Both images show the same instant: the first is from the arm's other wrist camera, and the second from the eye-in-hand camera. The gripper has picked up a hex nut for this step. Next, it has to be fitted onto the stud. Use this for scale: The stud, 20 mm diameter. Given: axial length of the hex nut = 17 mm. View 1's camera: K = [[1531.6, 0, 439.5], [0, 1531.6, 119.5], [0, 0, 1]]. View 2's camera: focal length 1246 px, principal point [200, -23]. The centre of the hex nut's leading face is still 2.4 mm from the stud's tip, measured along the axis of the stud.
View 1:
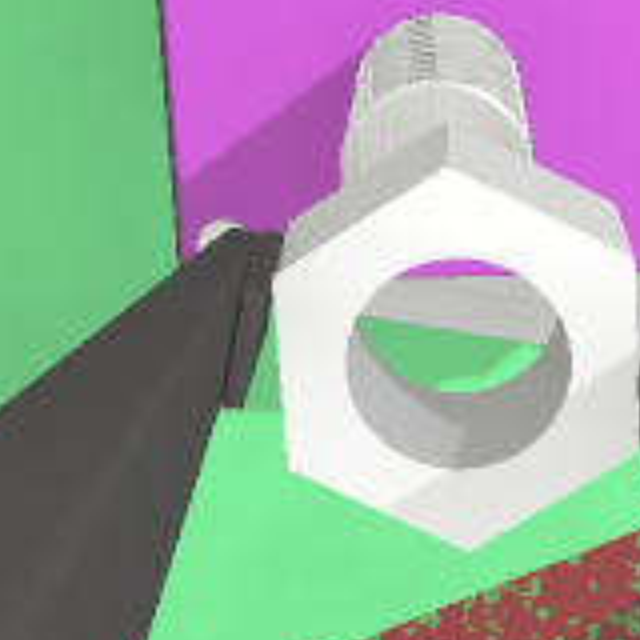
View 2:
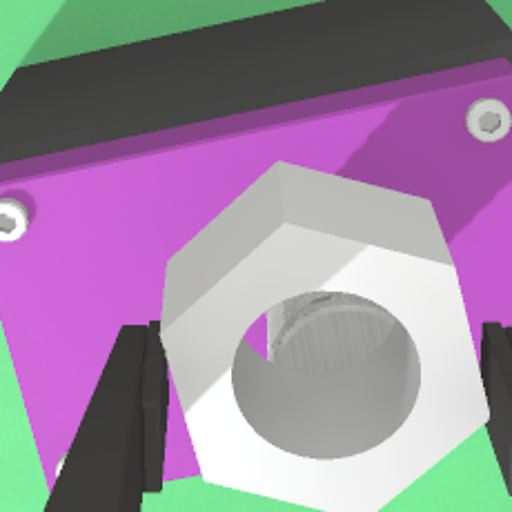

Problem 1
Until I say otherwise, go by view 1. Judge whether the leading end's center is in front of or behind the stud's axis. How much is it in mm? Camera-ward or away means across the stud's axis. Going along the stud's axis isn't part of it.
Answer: Behind, 12 mm
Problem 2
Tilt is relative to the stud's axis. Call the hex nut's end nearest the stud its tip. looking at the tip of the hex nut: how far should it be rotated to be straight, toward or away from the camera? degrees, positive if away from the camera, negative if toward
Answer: -3°
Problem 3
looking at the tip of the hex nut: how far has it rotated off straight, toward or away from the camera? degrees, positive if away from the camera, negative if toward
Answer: +3°
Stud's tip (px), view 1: [438, 174]
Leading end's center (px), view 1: [457, 299]
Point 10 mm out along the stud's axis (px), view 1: [437, 208]
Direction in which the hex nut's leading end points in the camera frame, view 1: [0.01, -0.24, 0.97]
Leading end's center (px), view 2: [315, 298]
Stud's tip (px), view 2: [348, 378]
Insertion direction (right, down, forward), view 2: [0.03, -0.20, 0.98]
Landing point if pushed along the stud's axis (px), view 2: [314, 289]
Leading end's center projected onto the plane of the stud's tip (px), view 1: [457, 289]
